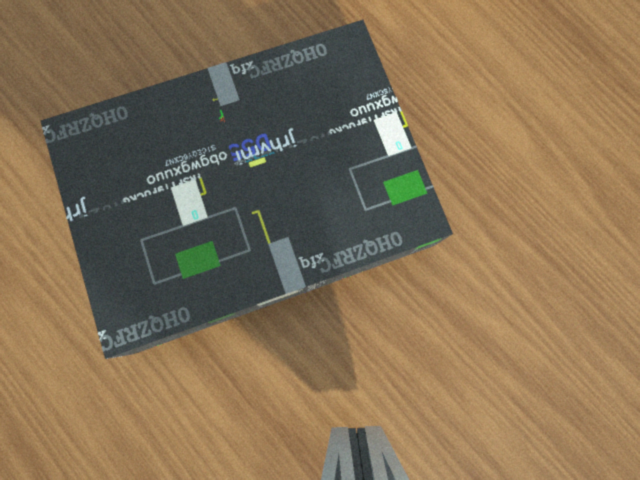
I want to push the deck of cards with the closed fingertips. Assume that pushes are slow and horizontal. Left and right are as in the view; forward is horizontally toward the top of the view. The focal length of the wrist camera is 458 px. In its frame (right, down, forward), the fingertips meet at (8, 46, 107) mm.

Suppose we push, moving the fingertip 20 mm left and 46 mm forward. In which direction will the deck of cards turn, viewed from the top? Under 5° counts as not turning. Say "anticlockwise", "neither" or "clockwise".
neither

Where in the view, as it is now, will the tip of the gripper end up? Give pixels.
(275, 243)

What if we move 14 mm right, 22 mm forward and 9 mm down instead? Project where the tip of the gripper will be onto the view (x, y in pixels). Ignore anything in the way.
(404, 341)

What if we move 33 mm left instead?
(215, 438)

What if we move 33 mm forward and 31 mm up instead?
(369, 285)
